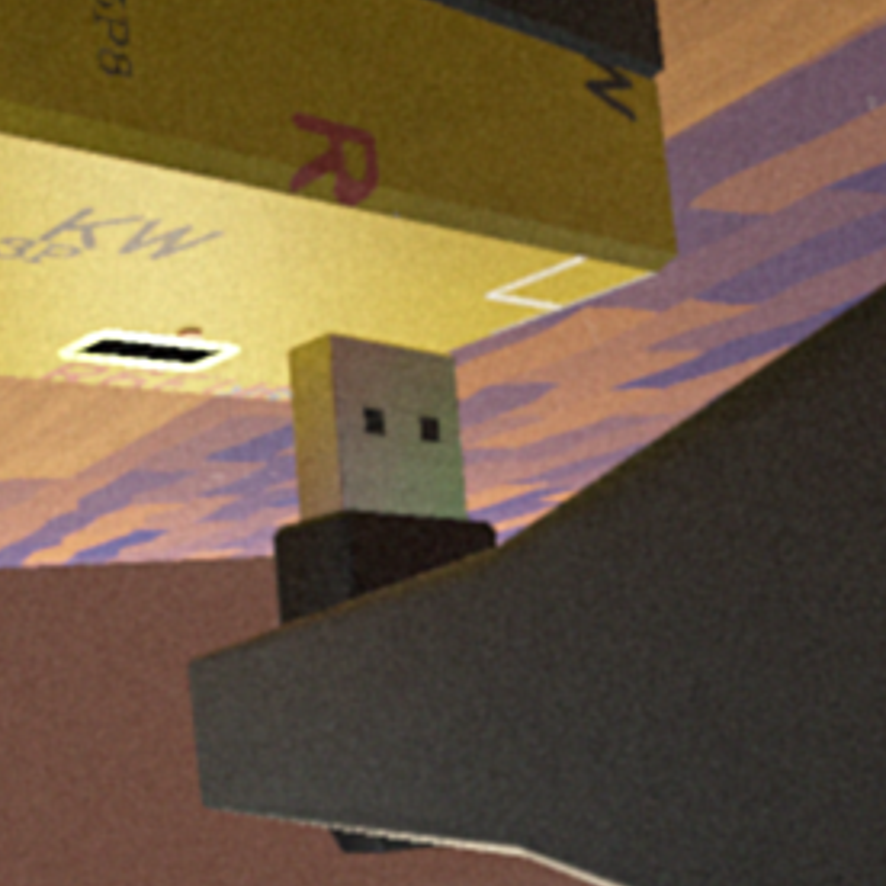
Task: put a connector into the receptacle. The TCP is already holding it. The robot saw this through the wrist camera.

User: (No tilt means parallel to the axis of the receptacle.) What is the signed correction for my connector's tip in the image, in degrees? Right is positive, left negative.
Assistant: -2°
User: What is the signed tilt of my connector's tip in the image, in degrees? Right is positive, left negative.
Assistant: 2°
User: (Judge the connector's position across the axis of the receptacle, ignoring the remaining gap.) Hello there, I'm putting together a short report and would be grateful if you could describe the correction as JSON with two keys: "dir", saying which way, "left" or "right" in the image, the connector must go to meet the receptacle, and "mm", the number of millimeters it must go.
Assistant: {"dir": "left", "mm": 16.6}
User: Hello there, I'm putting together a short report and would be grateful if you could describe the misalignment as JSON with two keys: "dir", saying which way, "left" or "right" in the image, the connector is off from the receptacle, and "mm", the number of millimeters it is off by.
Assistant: {"dir": "right", "mm": 16.6}
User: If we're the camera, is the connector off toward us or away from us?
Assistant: toward us
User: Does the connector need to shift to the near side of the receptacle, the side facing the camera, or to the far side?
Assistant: far
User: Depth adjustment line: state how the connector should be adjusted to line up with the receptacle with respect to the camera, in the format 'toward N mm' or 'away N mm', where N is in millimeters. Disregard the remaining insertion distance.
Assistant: away 19.4 mm
